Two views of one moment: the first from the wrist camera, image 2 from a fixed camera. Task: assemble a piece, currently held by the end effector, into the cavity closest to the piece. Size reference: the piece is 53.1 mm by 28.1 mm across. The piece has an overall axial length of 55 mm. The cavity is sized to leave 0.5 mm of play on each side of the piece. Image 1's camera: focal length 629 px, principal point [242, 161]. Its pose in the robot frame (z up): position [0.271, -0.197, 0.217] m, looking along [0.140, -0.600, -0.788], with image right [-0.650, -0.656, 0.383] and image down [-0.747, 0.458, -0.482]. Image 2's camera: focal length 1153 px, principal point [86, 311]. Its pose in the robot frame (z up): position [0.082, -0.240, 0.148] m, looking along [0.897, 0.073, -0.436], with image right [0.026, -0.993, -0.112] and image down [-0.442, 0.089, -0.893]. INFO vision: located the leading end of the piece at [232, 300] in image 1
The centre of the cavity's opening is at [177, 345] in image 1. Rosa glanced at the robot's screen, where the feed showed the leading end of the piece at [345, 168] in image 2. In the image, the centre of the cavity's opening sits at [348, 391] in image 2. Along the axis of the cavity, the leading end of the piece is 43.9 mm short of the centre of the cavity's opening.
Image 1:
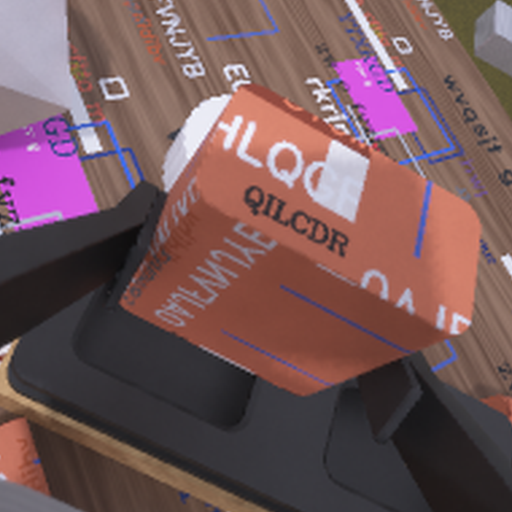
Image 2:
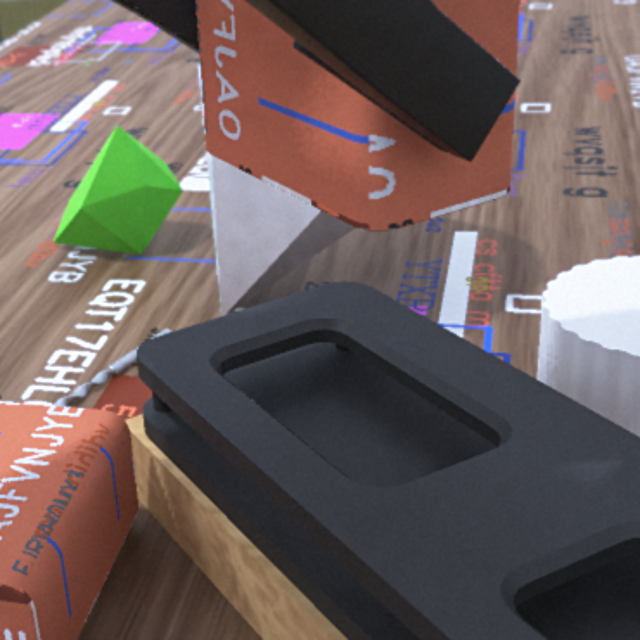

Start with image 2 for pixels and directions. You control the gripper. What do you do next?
It's lined up and straight, so slide it straight in.
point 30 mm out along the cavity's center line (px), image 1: [212, 315]
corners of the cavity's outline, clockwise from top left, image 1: [116, 262], [270, 340], [241, 432], [71, 350]
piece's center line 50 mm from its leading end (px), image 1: [336, 215]
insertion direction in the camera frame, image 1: [-0.38, 0.48, 0.79]
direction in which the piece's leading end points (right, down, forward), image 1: [-0.39, 0.48, 0.79]
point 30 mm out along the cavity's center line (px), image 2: [346, 243]
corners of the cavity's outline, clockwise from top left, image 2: [208, 356], [330, 317], [515, 433], [373, 488]
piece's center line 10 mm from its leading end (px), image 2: [344, 110]
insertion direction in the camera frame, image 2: [0.11, 0.89, 0.44]
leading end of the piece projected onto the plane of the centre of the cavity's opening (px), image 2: [348, 392]
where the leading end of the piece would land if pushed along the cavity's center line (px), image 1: [177, 346]
